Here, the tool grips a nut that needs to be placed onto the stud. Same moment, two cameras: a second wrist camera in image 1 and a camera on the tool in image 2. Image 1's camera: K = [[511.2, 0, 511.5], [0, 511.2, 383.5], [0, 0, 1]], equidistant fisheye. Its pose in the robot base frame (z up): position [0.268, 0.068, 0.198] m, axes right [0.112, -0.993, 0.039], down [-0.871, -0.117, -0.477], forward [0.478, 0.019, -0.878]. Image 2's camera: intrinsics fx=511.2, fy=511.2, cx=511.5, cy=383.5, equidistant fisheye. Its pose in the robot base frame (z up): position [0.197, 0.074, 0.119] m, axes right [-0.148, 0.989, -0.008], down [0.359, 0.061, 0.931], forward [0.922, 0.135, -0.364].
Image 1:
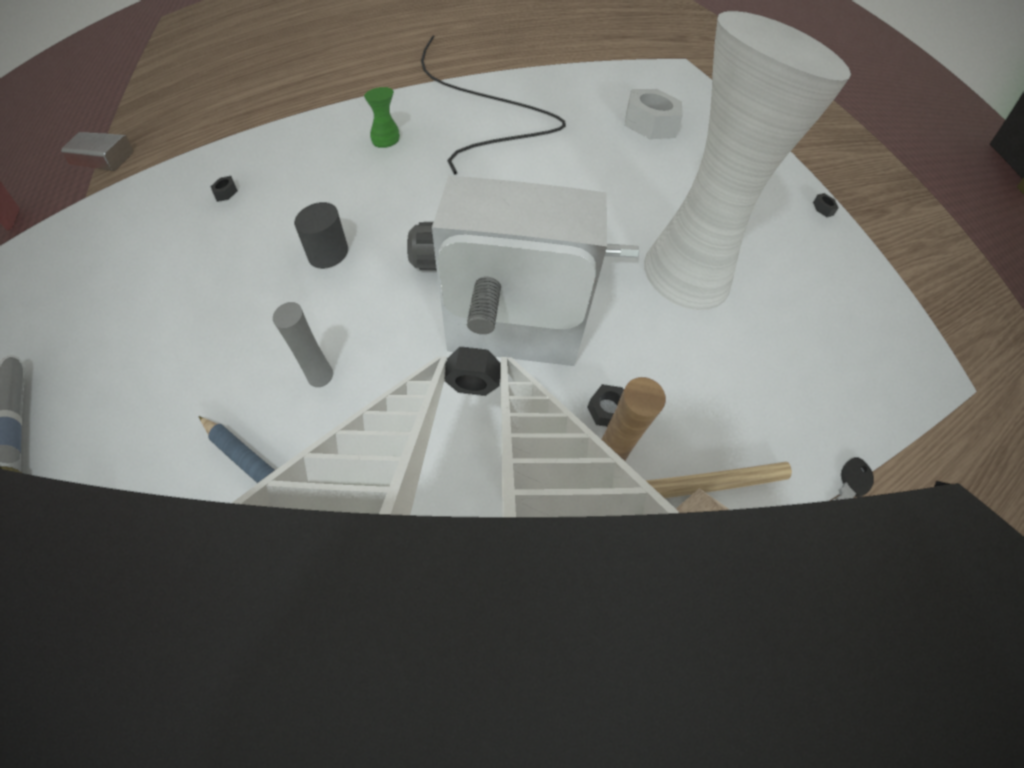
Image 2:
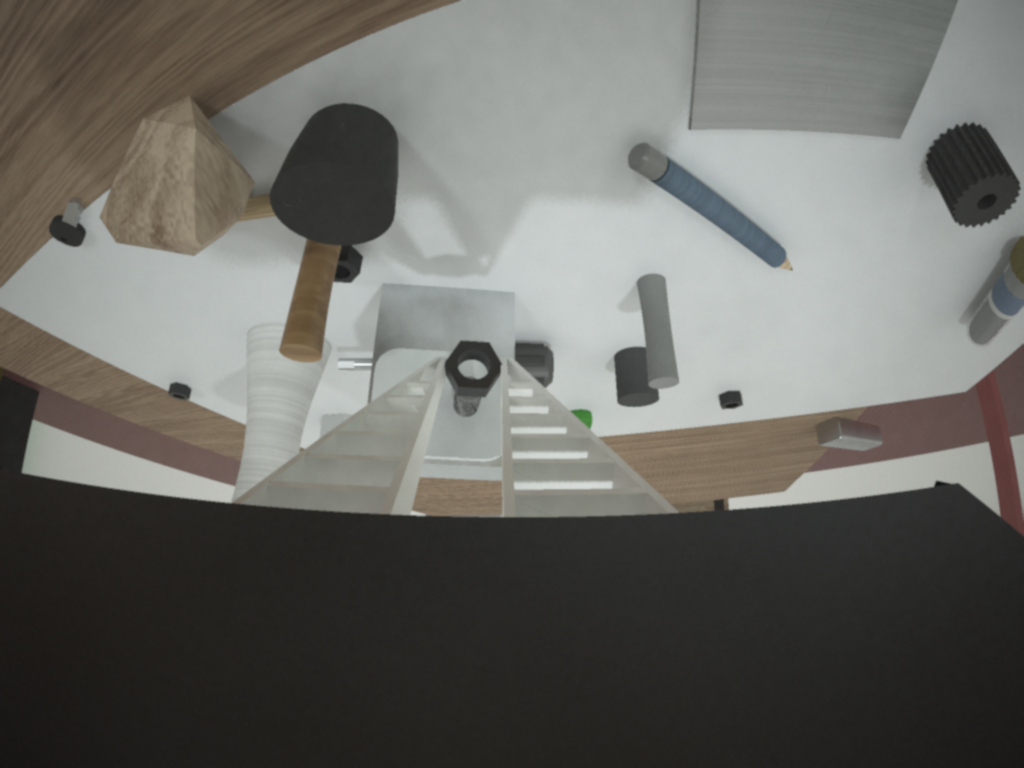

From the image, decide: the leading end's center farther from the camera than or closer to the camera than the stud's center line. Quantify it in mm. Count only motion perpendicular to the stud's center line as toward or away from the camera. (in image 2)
0 mm
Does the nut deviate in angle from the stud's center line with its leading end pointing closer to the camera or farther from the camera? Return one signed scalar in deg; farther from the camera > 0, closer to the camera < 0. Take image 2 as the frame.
0
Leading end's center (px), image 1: (474, 360)
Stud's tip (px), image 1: (480, 327)
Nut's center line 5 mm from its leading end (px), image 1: (472, 373)
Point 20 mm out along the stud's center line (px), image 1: (471, 377)
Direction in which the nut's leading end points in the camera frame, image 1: [0.11, -0.87, 0.48]
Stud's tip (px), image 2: (469, 388)
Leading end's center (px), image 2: (472, 374)
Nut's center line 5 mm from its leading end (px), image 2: (473, 368)
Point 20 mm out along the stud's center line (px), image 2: (473, 366)
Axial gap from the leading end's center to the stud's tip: 13 mm
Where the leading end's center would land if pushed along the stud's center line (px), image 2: (469, 388)
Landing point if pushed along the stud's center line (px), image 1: (480, 327)
